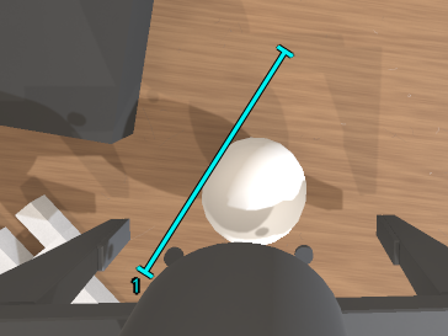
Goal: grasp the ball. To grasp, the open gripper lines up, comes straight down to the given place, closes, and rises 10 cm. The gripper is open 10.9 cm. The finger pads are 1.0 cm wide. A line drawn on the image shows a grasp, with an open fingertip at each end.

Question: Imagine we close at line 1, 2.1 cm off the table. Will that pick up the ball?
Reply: No
